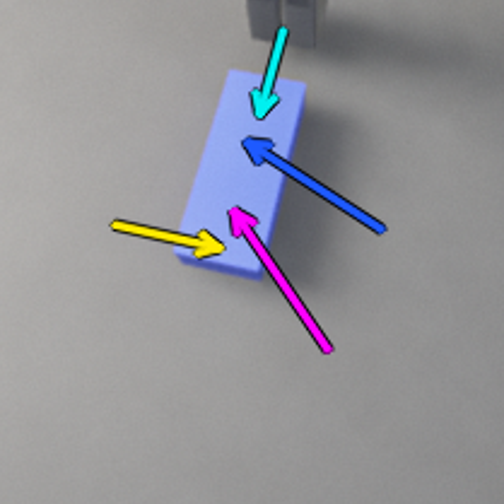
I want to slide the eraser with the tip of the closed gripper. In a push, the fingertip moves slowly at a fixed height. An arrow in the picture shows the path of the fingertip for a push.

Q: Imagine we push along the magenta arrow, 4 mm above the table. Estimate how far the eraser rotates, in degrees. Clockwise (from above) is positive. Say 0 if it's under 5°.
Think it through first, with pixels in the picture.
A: The push goes from (327, 349) to (234, 211).
In the picture, it goes mostly up.
The center of mass is at (245, 171).
The push's line passes left of the center of mass.
Pushing up, left of the center of mass, turns it clockwise.
Answer: 38
